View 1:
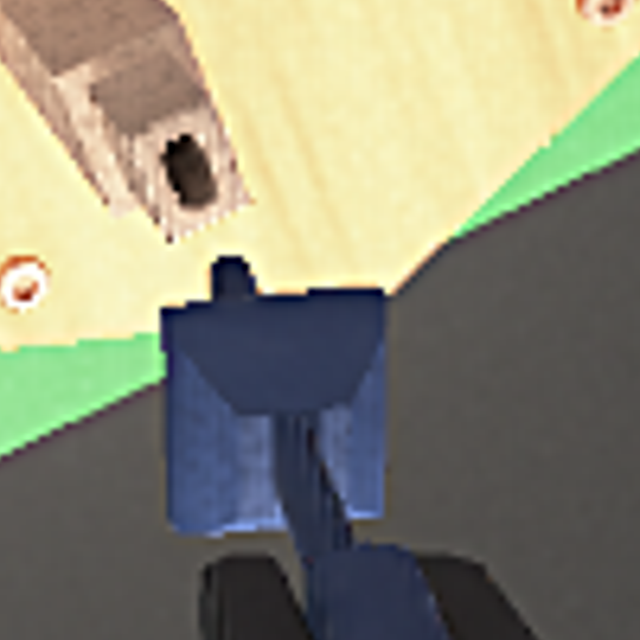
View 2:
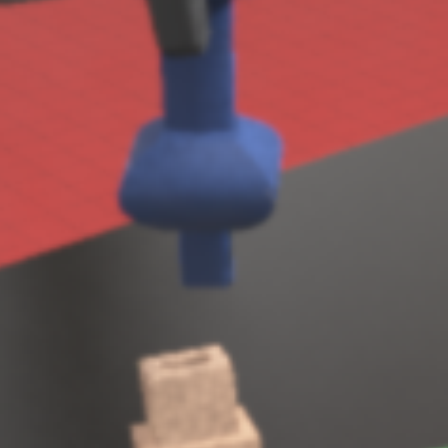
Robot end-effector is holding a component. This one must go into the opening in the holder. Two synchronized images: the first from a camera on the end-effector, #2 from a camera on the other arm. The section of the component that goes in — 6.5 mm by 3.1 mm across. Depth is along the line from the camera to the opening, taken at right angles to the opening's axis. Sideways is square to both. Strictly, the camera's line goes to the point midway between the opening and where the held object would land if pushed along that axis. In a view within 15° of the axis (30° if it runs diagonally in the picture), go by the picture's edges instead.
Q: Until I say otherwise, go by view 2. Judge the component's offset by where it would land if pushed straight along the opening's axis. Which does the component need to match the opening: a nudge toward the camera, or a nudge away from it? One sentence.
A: It needs a nudge away from the camera.

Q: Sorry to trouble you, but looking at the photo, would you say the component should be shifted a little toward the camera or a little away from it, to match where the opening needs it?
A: away

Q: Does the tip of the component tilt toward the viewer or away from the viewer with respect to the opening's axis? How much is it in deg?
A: Away, 10°

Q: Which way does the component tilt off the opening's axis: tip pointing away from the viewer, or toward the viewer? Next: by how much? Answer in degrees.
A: Away, 10°

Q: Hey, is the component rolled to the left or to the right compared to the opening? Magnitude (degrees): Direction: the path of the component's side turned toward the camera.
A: Left, 17°

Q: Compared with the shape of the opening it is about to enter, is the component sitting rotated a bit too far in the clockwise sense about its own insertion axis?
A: Yes

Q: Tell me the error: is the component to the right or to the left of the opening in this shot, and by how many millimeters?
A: To the right, 4.1 millimeters

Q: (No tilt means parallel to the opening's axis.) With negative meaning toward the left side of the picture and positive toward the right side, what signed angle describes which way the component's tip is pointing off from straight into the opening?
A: -4°
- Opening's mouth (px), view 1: (190, 173)
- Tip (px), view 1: (228, 289)
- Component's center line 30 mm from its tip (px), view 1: (329, 555)
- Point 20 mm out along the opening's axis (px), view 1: (289, 295)
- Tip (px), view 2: (206, 282)
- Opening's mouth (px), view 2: (184, 361)
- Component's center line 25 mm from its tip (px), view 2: (198, 91)
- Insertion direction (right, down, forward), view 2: [0.10, 0.90, 0.43]
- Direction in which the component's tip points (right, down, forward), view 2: [0.01, 0.82, 0.57]
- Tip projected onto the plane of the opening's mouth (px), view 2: (217, 362)
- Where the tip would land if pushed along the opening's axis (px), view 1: (178, 224)

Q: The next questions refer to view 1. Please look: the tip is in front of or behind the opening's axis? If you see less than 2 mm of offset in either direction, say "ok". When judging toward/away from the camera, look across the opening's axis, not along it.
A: Behind

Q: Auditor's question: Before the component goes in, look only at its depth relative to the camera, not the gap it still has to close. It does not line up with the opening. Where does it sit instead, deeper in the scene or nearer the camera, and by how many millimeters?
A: Deeper in the scene, 3.2 mm

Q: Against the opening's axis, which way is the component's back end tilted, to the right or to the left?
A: Left

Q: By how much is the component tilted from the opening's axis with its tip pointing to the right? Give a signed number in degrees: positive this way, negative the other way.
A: 10
